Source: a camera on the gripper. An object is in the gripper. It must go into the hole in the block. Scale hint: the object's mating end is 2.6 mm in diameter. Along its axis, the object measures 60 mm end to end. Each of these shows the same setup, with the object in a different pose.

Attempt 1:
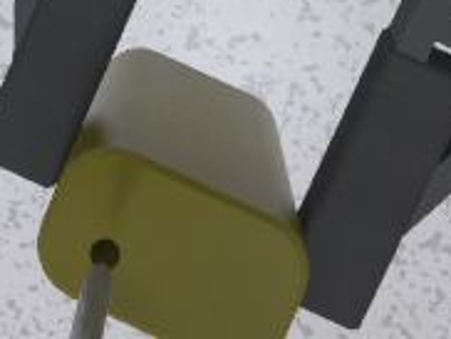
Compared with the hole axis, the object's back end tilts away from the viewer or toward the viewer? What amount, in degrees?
0°
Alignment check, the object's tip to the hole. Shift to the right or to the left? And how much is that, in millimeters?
0.0 mm
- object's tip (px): (102, 264)
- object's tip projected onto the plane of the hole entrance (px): (104, 254)

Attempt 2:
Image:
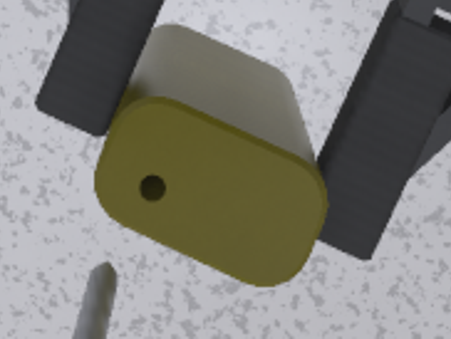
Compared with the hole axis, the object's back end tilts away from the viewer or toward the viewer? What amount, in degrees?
0°
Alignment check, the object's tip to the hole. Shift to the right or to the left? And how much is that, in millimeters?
3.0 mm right
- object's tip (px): (107, 263)
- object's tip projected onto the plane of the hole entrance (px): (123, 193)

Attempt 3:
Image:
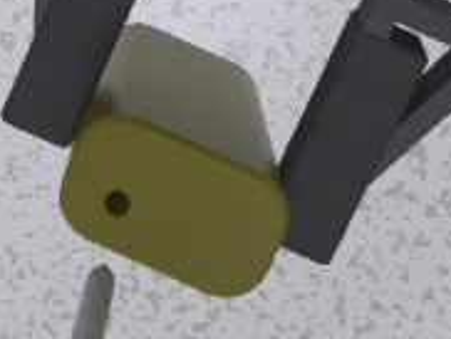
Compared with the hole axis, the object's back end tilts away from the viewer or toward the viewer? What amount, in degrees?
2° toward
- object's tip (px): (104, 265)
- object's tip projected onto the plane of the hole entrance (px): (117, 179)

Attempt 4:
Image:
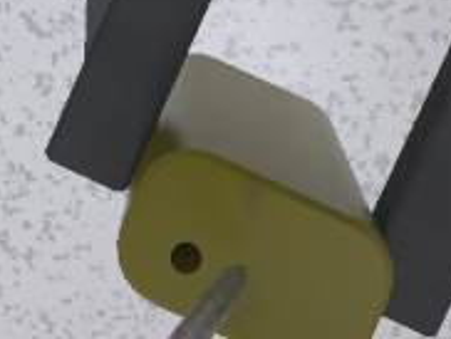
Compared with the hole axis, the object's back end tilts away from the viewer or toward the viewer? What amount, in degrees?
1° away
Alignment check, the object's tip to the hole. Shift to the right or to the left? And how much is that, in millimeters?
5.3 mm left
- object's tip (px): (244, 266)
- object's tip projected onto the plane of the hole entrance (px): (243, 256)

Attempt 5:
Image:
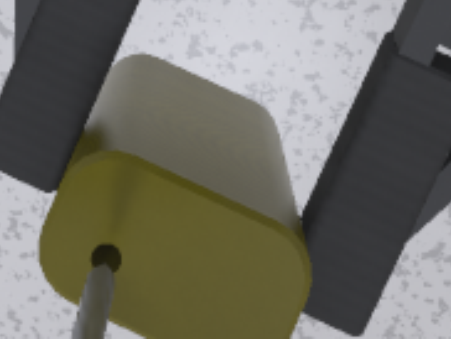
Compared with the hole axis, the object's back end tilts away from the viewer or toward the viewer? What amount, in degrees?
0°
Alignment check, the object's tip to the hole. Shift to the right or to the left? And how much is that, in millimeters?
0.0 mm
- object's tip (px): (104, 265)
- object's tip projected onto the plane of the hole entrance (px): (106, 259)

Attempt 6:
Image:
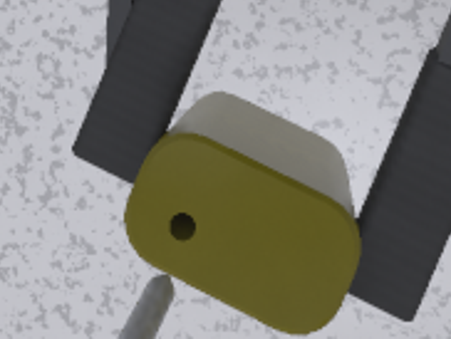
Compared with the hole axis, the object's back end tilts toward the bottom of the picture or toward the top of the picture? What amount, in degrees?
5° down
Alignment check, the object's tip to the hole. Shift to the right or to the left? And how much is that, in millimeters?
0.9 mm left
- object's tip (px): (167, 276)
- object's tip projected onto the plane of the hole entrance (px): (190, 229)

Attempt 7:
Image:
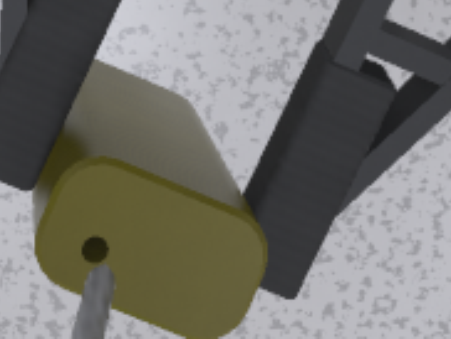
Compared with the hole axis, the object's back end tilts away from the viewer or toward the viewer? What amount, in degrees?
4° toward
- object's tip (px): (104, 265)
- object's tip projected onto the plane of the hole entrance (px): (91, 194)

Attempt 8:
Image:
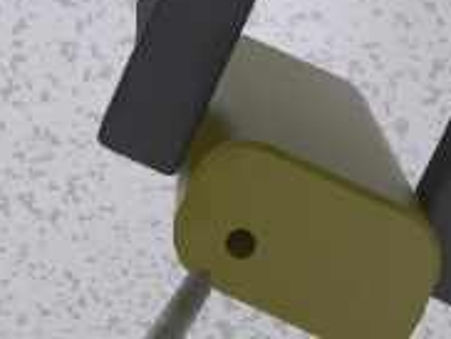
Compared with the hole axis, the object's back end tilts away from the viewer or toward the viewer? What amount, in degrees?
3° toward
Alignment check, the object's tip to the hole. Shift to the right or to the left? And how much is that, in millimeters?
3.3 mm right
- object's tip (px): (206, 271)
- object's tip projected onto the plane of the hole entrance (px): (206, 246)
